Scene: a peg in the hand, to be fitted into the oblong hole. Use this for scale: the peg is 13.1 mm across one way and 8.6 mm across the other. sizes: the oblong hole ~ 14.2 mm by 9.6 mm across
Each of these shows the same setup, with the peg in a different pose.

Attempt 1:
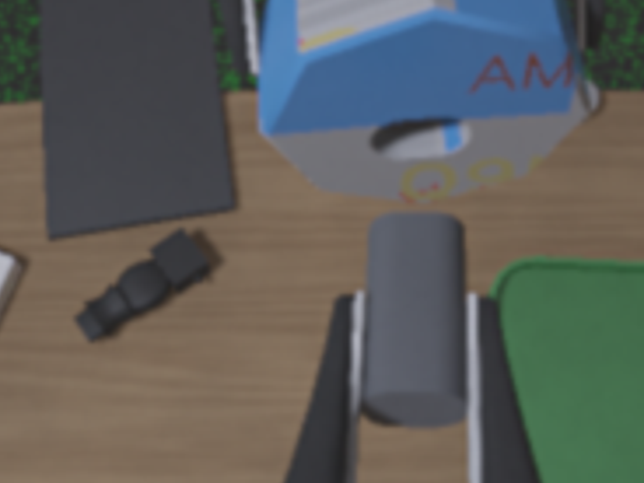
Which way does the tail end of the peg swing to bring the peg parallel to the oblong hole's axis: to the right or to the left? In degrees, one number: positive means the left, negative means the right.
-6
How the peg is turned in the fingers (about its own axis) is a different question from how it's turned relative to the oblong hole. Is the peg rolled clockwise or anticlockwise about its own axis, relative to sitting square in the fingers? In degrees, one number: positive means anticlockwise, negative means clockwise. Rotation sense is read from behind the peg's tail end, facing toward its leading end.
0
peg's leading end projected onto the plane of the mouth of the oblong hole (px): x=406, y=140
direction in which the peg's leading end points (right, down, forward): [0.01, -0.83, 0.55]

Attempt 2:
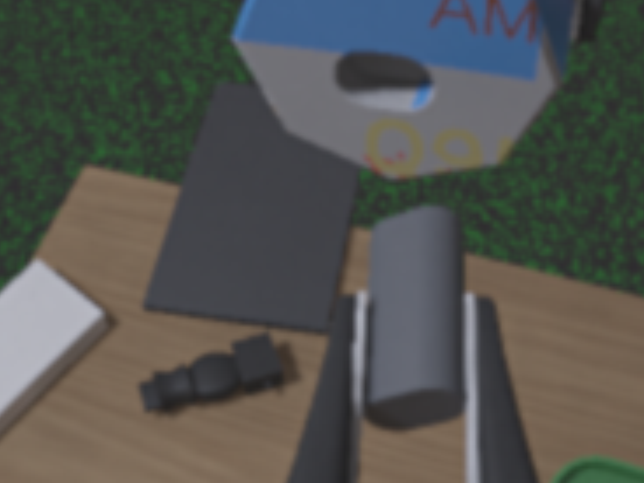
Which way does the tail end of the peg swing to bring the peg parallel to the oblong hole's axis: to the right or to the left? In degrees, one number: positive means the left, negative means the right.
12
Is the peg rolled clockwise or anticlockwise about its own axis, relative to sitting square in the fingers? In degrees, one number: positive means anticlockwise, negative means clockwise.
29
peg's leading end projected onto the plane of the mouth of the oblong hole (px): x=441, y=150
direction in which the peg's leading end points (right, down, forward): [0.01, -0.83, 0.55]
